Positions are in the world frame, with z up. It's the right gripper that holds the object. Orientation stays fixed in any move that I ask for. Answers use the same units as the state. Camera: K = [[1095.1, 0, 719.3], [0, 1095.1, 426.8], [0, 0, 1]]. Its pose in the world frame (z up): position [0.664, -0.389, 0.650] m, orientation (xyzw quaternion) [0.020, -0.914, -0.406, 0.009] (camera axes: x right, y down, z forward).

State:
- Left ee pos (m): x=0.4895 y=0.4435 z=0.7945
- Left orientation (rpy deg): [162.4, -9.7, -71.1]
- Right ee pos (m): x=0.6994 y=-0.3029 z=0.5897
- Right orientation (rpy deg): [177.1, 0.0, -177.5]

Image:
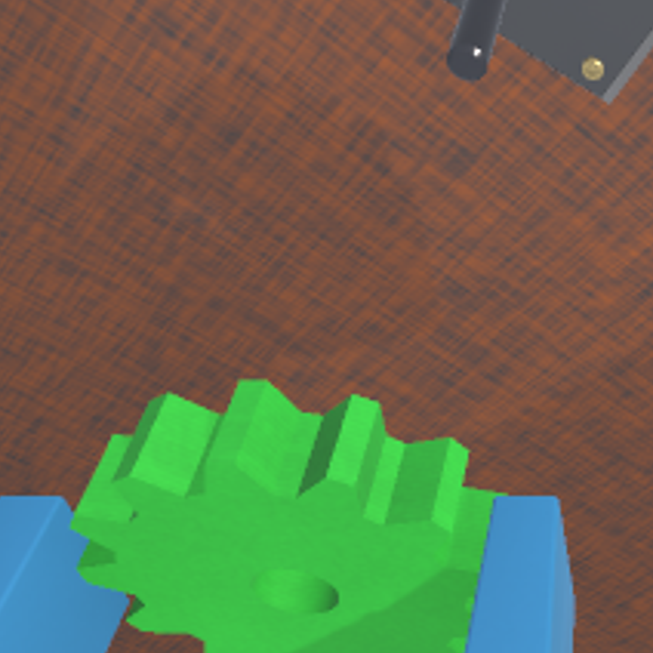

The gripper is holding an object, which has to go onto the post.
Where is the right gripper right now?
x=0.6994 y=-0.3029 z=0.5897
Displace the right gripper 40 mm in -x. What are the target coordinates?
x=0.6594 y=-0.3029 z=0.5897
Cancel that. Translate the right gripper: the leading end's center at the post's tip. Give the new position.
x=0.6984 y=-0.3022 z=0.5041
